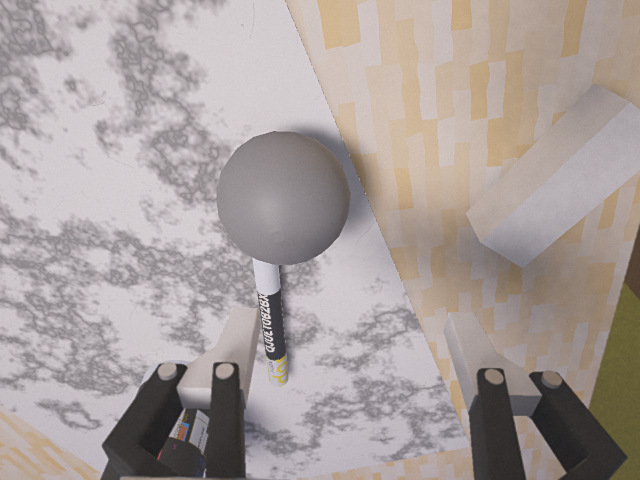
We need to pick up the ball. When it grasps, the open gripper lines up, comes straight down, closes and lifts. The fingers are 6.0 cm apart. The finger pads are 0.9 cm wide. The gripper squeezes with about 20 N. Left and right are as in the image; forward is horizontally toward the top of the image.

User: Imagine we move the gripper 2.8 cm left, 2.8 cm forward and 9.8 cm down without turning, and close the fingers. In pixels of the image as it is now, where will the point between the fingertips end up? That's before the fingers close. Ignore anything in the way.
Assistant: [286, 127]

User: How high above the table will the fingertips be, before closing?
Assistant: 2.9 cm

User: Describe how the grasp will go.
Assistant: A finger catches its edge, and pushes it aside.

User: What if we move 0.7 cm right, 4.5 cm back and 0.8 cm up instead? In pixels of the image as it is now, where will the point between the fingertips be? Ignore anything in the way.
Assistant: [366, 422]

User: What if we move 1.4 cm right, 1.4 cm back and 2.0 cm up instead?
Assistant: [401, 404]

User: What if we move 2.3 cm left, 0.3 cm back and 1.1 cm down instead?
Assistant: [284, 302]
